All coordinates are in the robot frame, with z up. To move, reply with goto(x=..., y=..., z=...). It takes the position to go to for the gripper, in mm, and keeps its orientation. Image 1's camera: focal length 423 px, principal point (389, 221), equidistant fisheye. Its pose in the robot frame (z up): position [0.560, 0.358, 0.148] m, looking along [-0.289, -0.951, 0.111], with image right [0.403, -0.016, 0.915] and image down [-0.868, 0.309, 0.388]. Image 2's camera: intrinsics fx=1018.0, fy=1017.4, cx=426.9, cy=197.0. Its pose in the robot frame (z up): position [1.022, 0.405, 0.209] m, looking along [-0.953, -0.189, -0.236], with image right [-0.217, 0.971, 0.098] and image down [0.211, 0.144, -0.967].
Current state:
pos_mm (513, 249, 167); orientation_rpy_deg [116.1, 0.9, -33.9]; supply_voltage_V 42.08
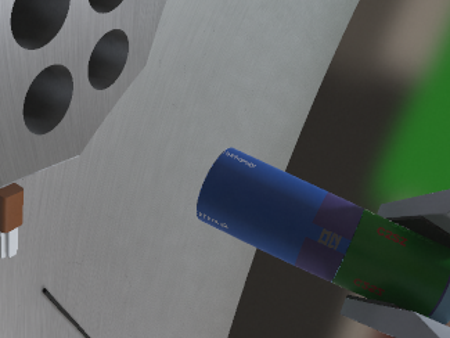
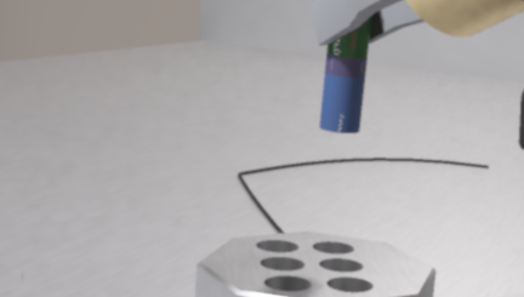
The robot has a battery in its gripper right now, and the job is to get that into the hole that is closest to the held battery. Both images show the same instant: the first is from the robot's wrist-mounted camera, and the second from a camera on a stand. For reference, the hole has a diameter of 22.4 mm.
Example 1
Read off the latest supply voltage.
42.08 V
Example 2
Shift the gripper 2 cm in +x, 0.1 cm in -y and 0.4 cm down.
goto(x=533, y=248, z=163)
